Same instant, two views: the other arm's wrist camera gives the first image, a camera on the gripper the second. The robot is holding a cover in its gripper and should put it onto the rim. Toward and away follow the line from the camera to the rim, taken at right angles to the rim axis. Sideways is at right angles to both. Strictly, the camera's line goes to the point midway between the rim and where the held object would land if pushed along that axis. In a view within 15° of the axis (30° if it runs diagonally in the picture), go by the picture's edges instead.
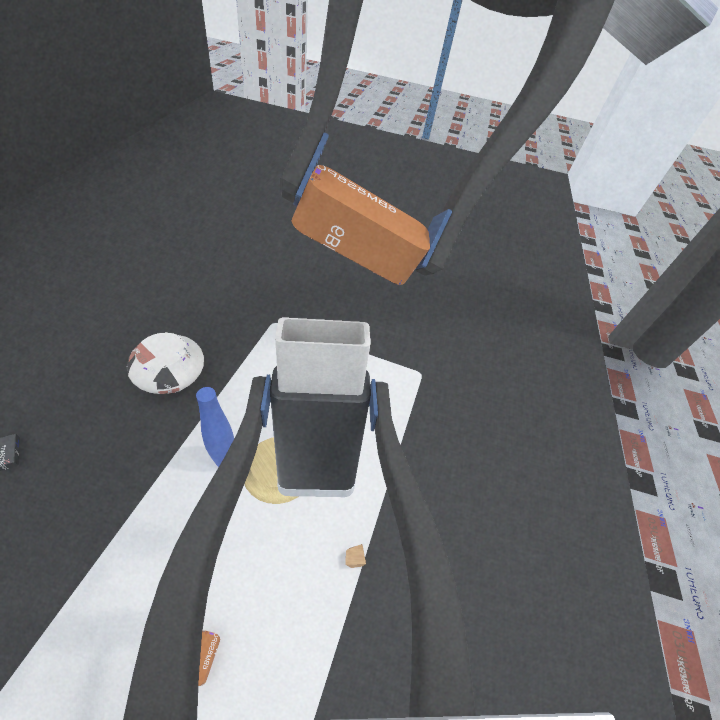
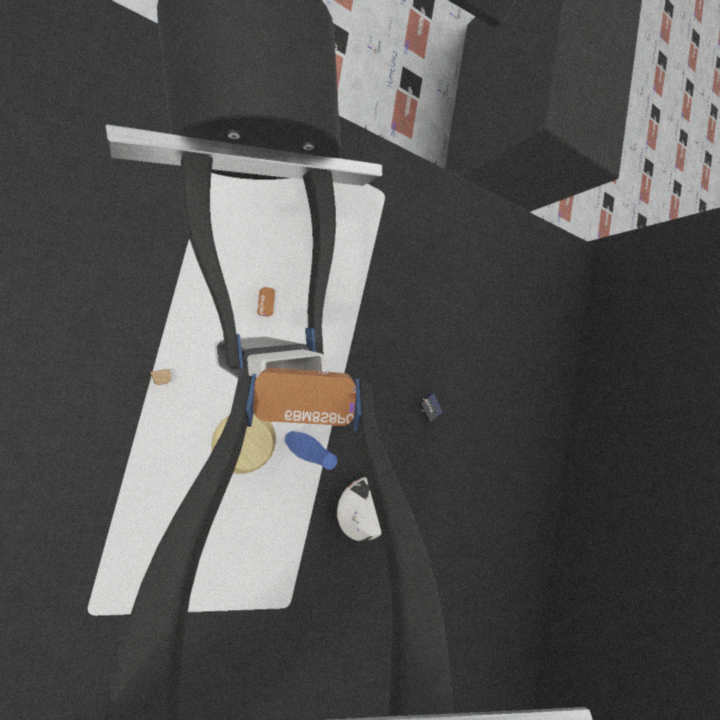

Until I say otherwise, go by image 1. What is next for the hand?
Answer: Tilt the cover's tail end 22.7 degrees to the left, pivoting on its leading end. Turn it 8.0 degrees anticlockwise, as seen from its tail end. Shift the cover 7.0 mm to the left and 4.3 mm toward the viewer. Then guide it straight on.
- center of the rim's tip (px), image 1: x=323, y=331
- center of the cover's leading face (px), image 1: x=352, y=245
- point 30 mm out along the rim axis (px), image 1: x=327, y=250
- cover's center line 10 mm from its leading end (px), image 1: x=368, y=215
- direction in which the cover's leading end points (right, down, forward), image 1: [-0.47, 0.62, 0.62]
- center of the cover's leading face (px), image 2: x=305, y=392
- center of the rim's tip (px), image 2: x=295, y=370
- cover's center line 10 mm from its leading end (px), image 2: x=305, y=398
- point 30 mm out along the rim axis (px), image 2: x=321, y=380
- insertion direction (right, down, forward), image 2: [-0.49, -0.12, 0.87]
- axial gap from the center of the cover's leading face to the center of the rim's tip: 30.2 mm
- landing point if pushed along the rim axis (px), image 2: x=281, y=380
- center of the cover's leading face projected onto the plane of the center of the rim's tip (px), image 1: x=344, y=325

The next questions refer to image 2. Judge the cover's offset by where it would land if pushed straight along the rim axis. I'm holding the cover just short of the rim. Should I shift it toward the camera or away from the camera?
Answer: I should shift it away from the camera.

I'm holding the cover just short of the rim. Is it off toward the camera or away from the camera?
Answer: It's off toward the camera.
